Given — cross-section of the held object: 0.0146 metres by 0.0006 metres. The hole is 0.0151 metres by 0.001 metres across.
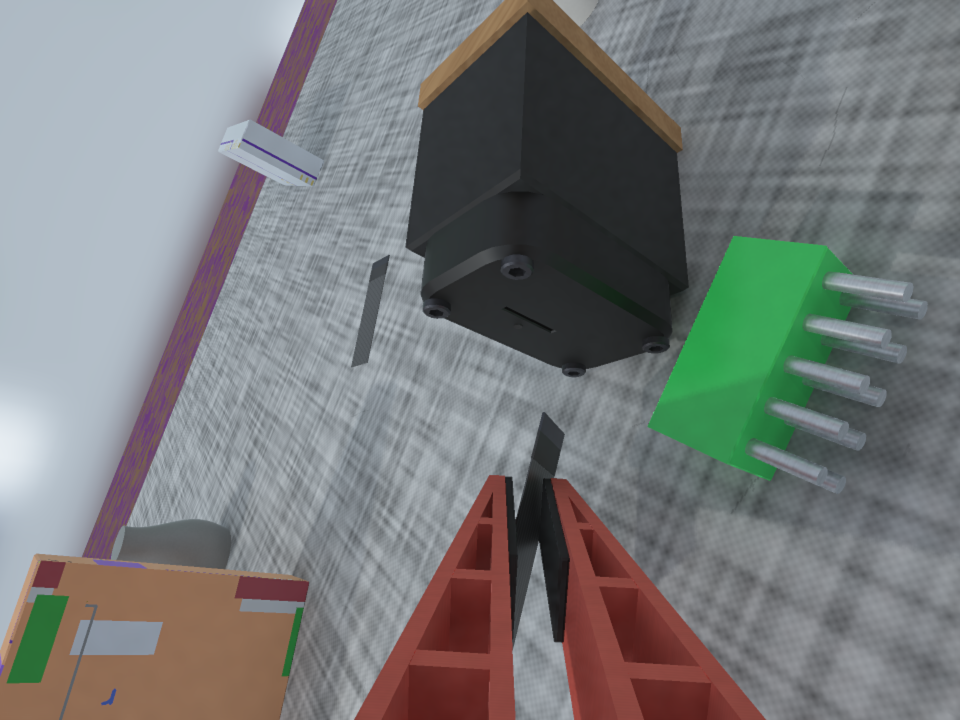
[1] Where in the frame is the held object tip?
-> (554, 423)
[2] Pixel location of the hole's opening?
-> (529, 320)
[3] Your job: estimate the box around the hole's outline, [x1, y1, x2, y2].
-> [503, 307, 554, 332]
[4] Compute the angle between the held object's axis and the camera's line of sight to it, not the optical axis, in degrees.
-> 75
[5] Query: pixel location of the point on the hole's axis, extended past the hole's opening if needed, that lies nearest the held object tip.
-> (526, 409)
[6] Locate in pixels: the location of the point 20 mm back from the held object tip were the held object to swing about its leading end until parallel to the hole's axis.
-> (553, 517)
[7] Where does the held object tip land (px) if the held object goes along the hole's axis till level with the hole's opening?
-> (555, 338)
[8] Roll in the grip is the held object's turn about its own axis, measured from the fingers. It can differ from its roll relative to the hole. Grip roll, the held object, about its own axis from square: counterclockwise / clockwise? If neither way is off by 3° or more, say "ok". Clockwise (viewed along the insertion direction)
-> Counterclockwise
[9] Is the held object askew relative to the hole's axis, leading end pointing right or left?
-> Right
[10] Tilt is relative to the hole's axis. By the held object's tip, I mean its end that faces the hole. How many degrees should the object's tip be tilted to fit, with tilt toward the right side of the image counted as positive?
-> -13°
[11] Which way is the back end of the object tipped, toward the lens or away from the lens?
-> Away from the lens
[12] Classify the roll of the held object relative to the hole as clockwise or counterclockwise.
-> Clockwise
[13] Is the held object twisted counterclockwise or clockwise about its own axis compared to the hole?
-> Clockwise
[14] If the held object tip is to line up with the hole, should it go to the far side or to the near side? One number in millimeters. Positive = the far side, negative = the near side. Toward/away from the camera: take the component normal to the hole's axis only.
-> -9.1
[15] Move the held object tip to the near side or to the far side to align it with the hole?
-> Near side
